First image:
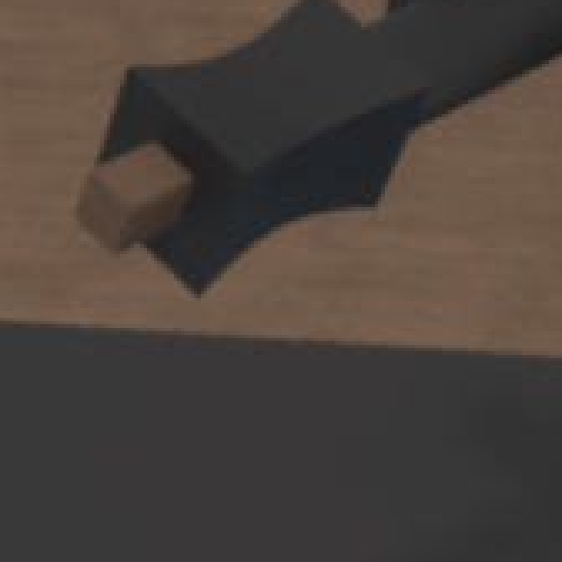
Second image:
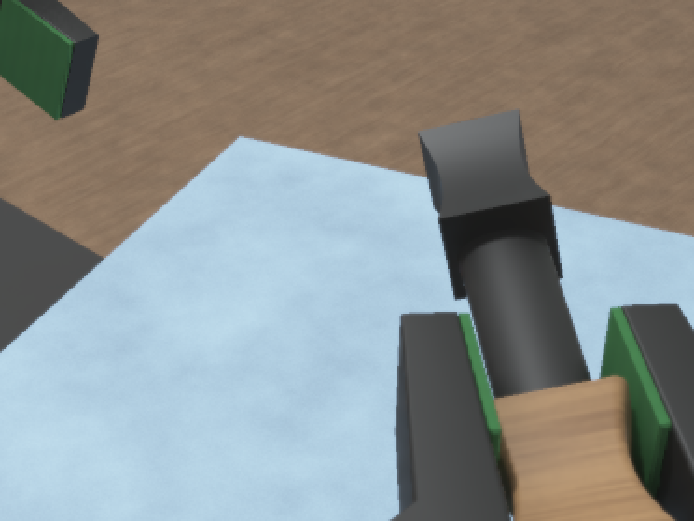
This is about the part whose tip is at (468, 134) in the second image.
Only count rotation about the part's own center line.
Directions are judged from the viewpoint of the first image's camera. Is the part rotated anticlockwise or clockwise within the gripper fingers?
clockwise
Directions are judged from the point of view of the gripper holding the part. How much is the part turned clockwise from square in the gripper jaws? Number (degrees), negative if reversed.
-13
